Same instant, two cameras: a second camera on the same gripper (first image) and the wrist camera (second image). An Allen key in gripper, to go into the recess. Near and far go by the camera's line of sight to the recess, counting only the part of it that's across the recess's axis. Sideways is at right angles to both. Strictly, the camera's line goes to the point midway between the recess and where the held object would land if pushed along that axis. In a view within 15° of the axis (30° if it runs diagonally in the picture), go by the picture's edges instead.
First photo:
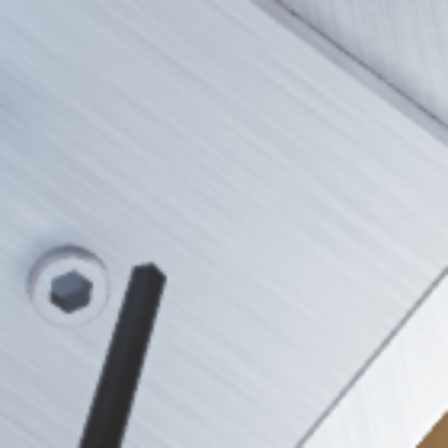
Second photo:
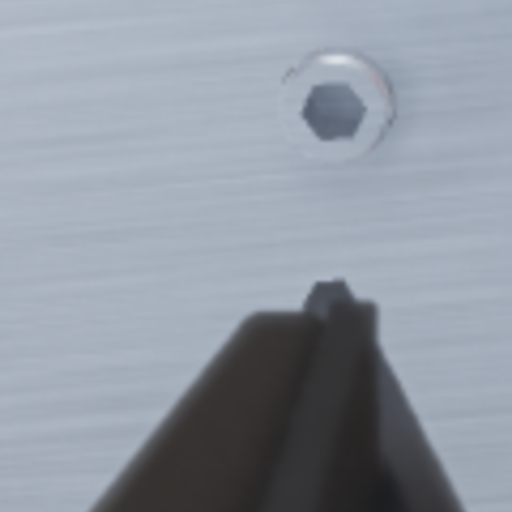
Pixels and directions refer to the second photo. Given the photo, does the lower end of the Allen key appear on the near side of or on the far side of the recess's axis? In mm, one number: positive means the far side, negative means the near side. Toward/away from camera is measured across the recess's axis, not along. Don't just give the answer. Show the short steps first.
The second photo: tip at [330, 304], recess at [333, 111]
The first photo: tip at [148, 279], recess at [70, 292]
Let g be the gap along the axis, d the offset away from the second photo's camera, and s the offset to the right in the second photo
s ≈ 3.8 mm
In the second photo it looks 10.0 mm out along the axis: 0.32 g + 0.95 d - 0.03 s = 10.0
In the first photo it looks 1.3 mm out along the axis: 0.4 g - 0.06 d - 0.92 s = 1.3
Solving: g = 12.9 mm, d = 6.3 mm
Final answer: 6.3

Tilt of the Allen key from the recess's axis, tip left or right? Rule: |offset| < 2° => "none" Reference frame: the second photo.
Left

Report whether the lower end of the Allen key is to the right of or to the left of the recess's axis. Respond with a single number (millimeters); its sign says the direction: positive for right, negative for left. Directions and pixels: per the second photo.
3.8

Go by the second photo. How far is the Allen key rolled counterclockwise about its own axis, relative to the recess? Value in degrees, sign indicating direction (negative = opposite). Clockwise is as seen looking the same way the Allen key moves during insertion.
-6

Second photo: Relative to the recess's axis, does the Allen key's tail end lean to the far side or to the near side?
Near side

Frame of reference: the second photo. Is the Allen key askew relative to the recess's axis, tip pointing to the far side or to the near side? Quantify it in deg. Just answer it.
Far side, 18°
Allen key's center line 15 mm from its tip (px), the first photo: [122, 367]
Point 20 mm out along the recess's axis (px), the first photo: [111, 390]
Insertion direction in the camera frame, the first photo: [-0.03, -0.22, 0.98]
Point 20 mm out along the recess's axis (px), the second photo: [286, 224]
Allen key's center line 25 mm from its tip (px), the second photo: [352, 358]
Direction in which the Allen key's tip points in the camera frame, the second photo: [-0.16, 0.05, 0.99]
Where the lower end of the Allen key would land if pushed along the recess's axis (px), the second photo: [357, 226]
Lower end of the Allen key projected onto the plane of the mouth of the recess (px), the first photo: [119, 221]
